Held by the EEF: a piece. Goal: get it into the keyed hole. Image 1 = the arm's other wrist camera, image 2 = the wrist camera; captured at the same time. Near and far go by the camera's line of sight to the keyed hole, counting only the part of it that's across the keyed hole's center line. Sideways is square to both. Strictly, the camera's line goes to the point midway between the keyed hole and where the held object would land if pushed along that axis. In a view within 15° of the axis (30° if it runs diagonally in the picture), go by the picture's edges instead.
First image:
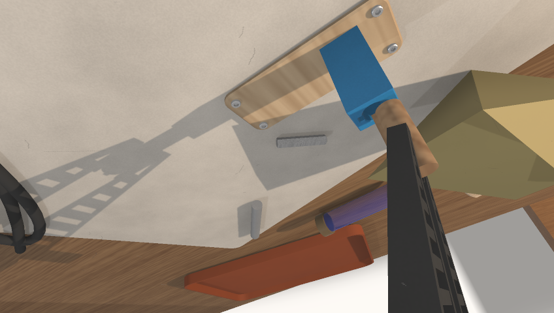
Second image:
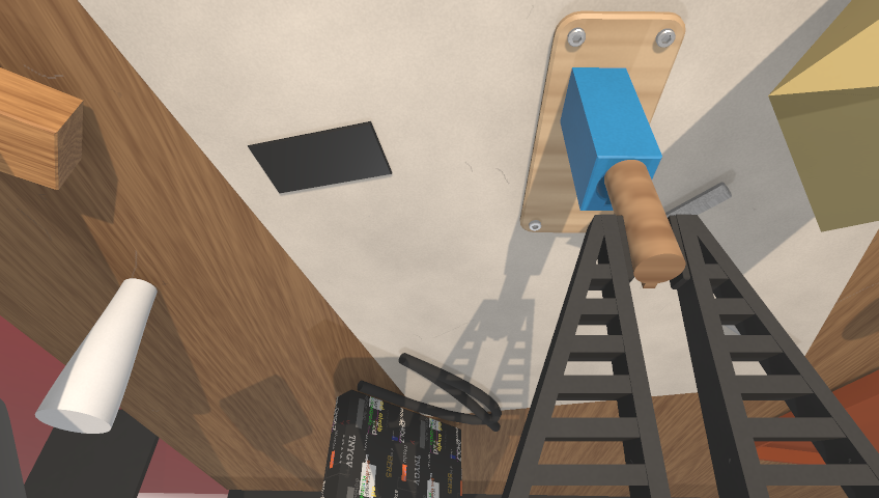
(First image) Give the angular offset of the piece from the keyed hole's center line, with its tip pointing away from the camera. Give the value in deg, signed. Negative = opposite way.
-1
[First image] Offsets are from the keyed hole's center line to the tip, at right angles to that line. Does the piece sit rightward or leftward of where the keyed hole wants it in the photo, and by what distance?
Rightward, 4.4 mm
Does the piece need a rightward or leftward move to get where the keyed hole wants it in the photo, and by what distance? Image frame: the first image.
Leftward, 4.4 mm
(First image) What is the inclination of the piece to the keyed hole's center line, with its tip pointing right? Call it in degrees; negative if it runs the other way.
-1
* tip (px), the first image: (388, 108)
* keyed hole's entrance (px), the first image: (375, 111)
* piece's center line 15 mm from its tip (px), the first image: (406, 140)
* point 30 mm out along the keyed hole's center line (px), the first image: (410, 180)
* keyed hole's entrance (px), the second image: (619, 186)
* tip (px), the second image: (625, 175)
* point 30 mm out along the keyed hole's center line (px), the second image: (650, 287)
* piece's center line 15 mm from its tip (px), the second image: (642, 222)
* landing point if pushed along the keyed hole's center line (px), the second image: (624, 172)
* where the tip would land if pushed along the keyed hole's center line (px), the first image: (386, 105)
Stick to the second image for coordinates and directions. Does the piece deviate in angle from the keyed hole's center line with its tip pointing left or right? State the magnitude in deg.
1 degree left
